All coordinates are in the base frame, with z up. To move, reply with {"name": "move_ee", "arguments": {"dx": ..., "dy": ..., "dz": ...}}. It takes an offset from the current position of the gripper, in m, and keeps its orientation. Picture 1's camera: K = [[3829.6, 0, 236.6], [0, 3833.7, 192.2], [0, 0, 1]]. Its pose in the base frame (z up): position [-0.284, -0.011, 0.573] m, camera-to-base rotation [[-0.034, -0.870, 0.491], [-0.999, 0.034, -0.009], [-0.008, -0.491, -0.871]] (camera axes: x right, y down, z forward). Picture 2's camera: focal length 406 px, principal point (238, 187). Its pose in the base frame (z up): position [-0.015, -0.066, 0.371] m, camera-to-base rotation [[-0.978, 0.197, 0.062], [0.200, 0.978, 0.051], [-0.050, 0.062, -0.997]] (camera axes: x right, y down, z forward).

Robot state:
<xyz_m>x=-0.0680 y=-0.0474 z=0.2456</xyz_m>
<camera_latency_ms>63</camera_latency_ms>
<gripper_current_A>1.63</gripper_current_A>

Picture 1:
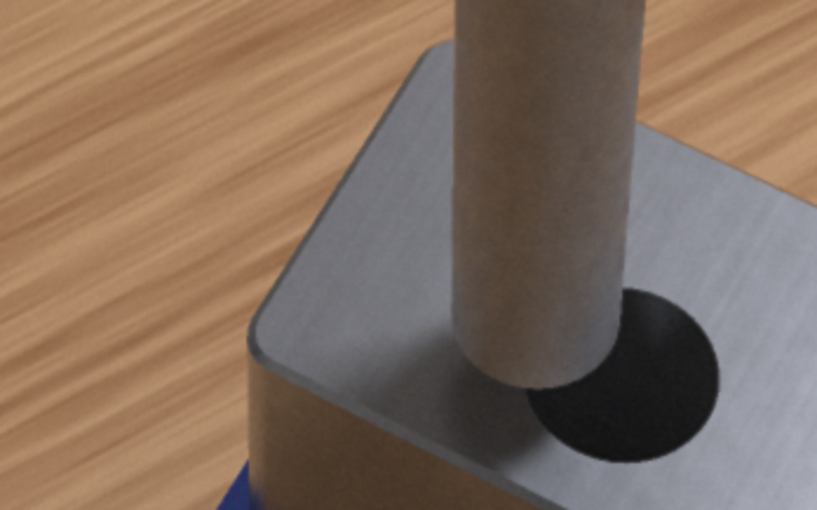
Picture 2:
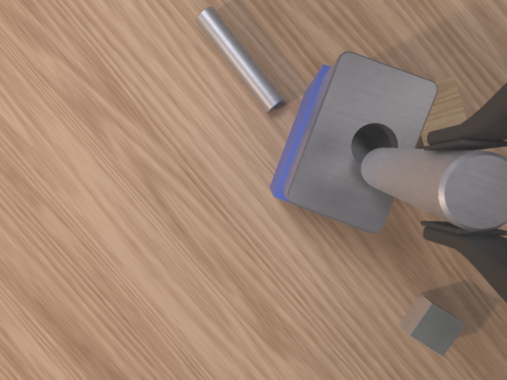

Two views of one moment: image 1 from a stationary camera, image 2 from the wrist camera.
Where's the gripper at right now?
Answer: x=-0.0680 y=-0.0474 z=0.2456
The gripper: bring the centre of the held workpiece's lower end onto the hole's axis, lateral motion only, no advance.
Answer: {"name": "move_ee", "arguments": {"dx": -0.0019, "dy": -0.0110, "dz": 0.0000}}
